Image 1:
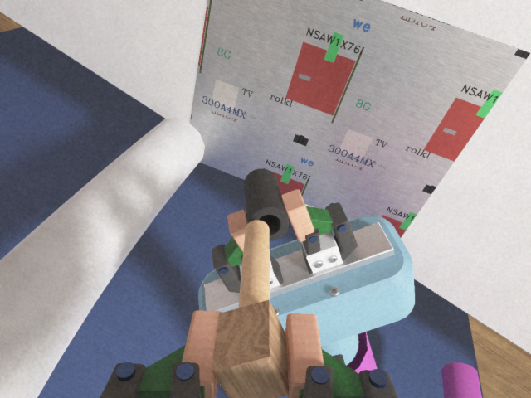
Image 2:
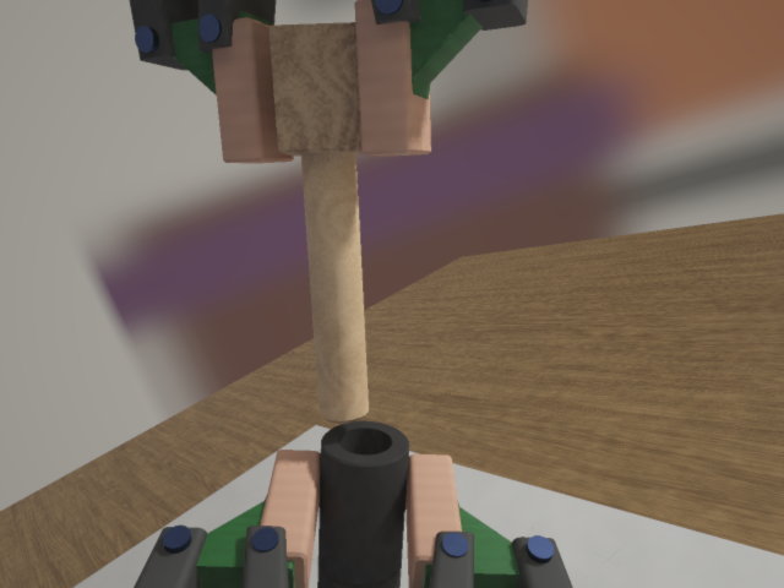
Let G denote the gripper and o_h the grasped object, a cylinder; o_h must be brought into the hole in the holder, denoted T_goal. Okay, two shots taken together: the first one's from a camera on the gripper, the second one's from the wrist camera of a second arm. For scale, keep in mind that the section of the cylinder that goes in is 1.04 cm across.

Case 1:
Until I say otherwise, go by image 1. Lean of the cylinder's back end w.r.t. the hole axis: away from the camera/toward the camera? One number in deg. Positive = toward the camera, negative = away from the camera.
+1
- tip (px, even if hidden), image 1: (257, 228)
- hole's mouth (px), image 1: (268, 225)
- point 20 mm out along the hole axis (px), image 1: (273, 252)
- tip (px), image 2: (344, 415)
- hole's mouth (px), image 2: (365, 440)
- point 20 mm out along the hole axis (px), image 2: (369, 349)
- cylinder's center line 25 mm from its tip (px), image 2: (337, 299)
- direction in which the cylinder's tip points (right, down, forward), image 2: [0.04, 0.98, 0.21]
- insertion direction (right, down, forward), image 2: [-0.05, 0.97, 0.24]
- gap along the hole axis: 0.42 cm
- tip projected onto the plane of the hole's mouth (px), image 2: (343, 433)
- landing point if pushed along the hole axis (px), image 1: (256, 223)

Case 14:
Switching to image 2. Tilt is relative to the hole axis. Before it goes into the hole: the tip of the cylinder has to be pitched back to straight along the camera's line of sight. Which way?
Away from the lens

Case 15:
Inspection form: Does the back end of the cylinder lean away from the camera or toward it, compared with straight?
The back end leans 2° away from the camera.

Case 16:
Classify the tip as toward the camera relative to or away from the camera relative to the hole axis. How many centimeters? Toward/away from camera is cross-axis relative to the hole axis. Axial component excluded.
0.31 cm away

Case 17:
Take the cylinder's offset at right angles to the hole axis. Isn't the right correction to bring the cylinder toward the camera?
Yes
